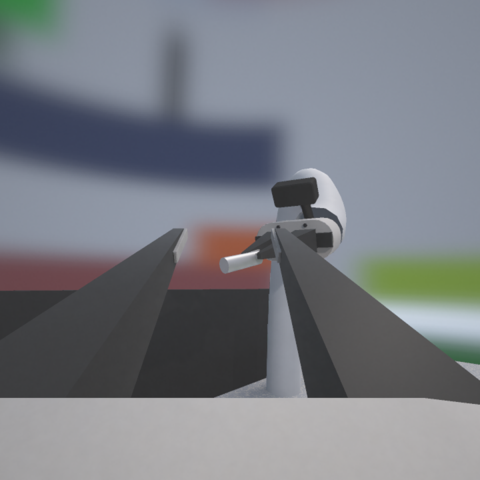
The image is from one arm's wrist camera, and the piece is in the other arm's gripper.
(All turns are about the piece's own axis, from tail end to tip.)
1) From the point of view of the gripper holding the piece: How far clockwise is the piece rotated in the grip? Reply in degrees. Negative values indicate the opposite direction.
+9
